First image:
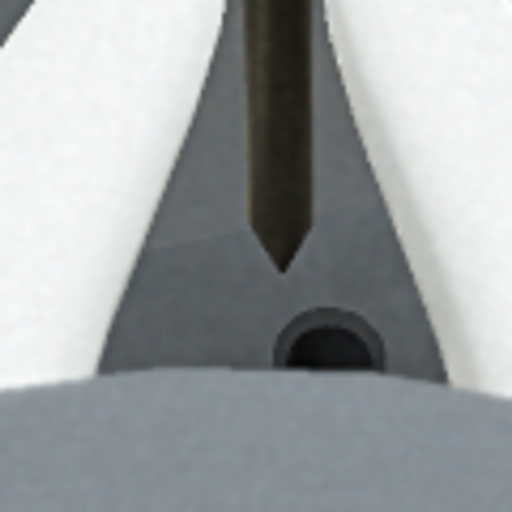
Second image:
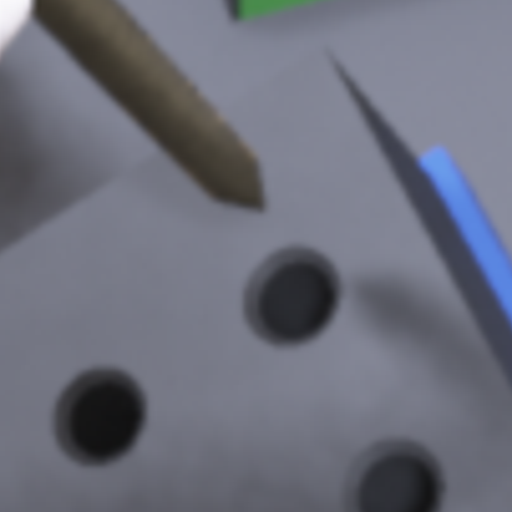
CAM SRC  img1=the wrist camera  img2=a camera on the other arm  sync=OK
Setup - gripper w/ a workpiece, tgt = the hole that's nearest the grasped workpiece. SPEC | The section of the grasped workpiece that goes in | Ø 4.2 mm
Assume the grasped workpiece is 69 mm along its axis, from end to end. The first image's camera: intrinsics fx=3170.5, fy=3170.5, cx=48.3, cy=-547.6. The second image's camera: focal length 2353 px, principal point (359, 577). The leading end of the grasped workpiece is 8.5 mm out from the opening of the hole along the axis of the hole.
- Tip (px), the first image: (282, 268)
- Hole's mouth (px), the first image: (329, 358)
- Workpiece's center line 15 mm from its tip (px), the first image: (280, 137)
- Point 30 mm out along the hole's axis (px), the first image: (338, 109)
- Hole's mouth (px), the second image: (291, 296)
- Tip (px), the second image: (262, 208)
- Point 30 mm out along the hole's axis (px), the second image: (114, 141)
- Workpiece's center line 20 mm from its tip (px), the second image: (149, 87)
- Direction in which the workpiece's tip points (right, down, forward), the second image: [0.30, 0.21, 0.93]
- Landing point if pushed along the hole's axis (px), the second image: (305, 248)
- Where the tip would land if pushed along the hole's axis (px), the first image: (281, 334)

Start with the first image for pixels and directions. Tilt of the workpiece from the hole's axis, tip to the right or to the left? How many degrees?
1° right

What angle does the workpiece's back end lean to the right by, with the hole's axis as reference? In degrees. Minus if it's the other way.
-1

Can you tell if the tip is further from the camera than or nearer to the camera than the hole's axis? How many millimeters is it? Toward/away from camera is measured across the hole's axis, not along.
2 mm further

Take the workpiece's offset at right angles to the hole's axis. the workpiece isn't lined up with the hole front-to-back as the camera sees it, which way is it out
back, away from the camera

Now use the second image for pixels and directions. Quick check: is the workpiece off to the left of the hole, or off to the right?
It's off to the right.
